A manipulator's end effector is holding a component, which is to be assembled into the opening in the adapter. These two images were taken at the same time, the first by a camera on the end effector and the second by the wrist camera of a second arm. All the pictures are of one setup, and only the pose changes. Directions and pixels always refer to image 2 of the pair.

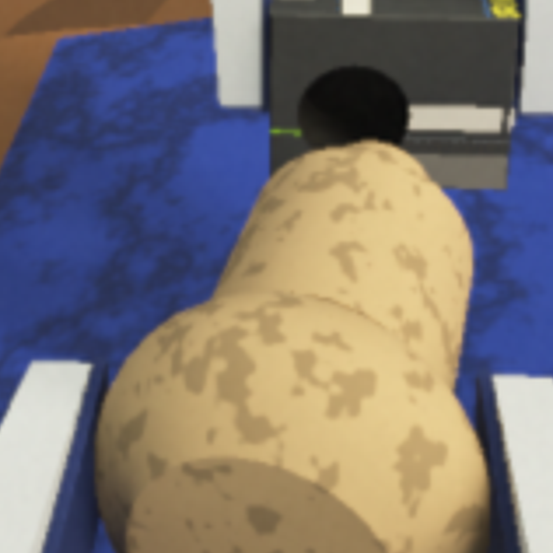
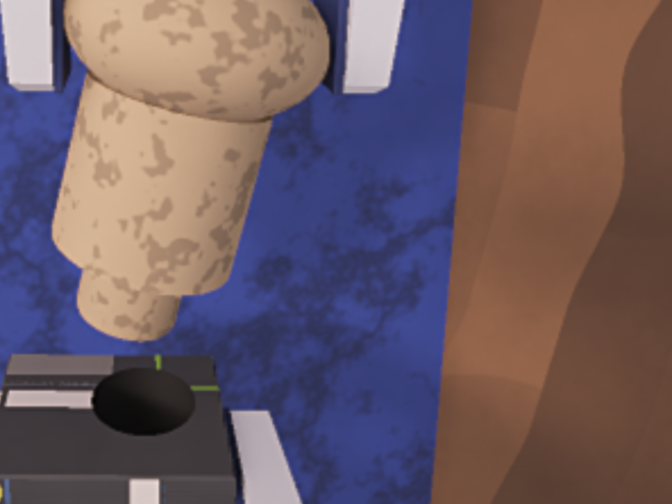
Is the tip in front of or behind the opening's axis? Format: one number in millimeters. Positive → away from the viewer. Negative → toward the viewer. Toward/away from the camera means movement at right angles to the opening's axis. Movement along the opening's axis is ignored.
3.0

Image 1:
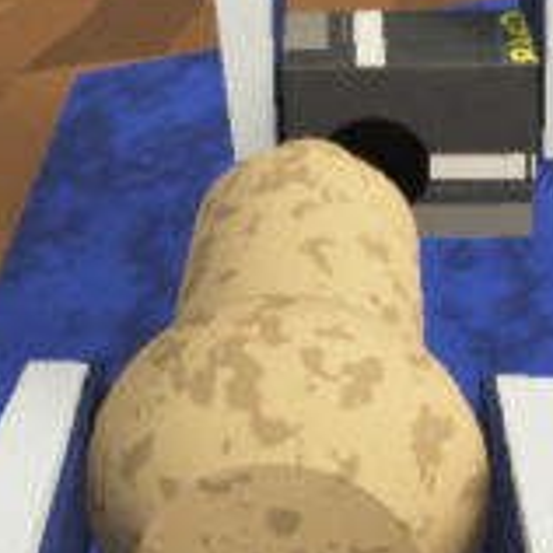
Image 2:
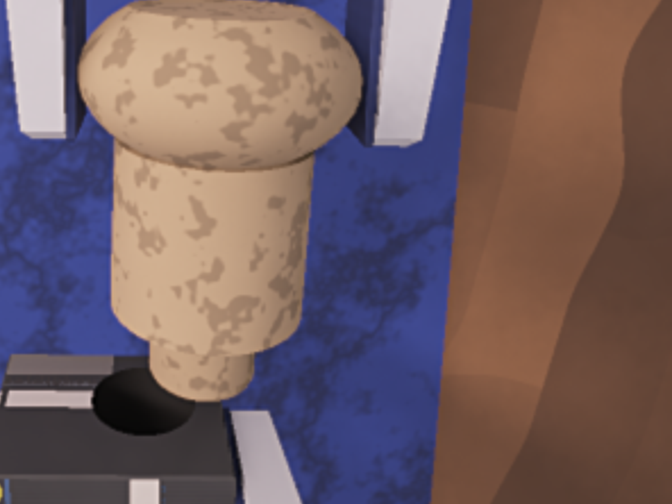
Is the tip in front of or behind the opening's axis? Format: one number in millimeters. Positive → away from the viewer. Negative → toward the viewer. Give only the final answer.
-1.2

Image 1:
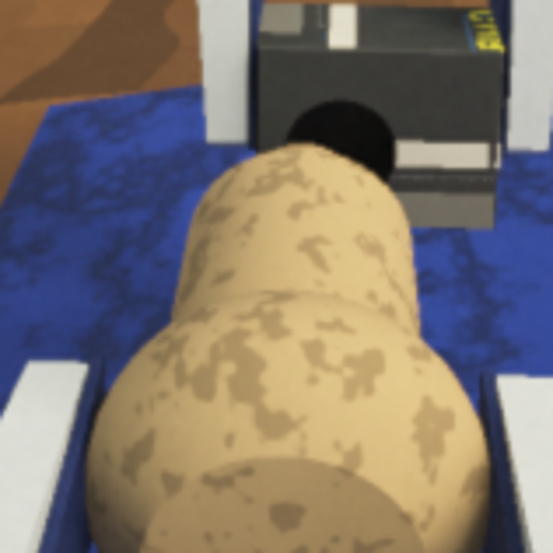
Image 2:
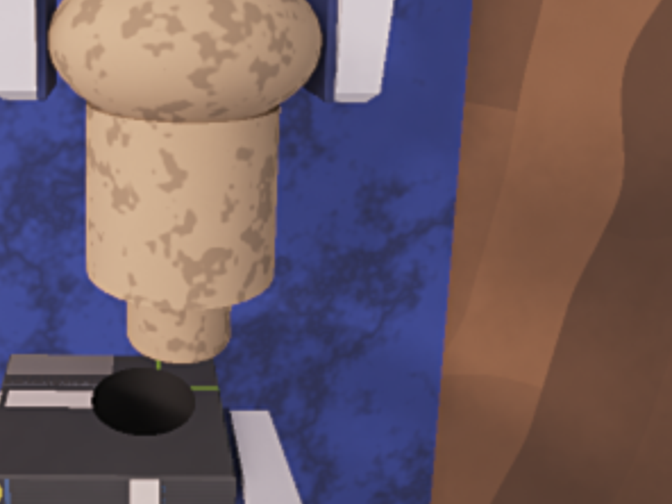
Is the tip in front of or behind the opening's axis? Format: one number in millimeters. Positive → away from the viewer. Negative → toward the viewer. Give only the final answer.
0.3

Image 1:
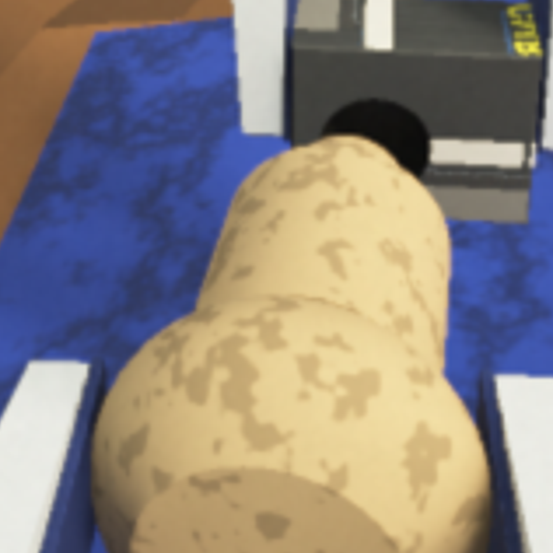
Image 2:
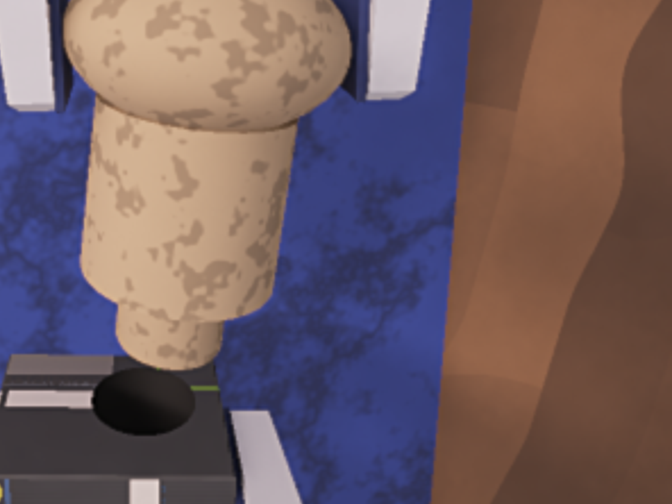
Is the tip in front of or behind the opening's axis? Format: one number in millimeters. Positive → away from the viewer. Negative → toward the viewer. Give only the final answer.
-2.5

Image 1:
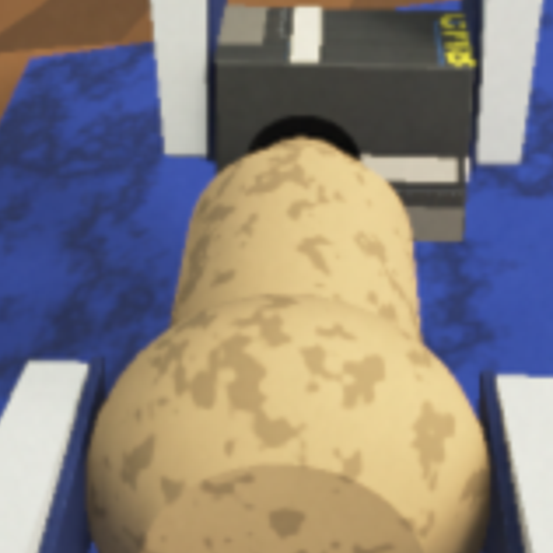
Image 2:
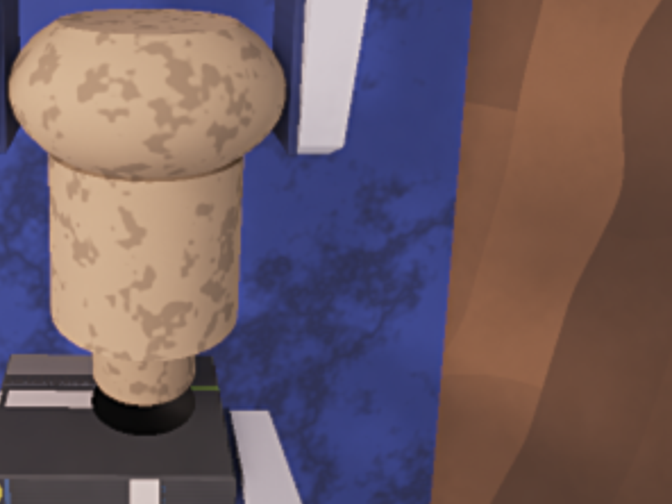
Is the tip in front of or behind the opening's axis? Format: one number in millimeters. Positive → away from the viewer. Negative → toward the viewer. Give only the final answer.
0.0
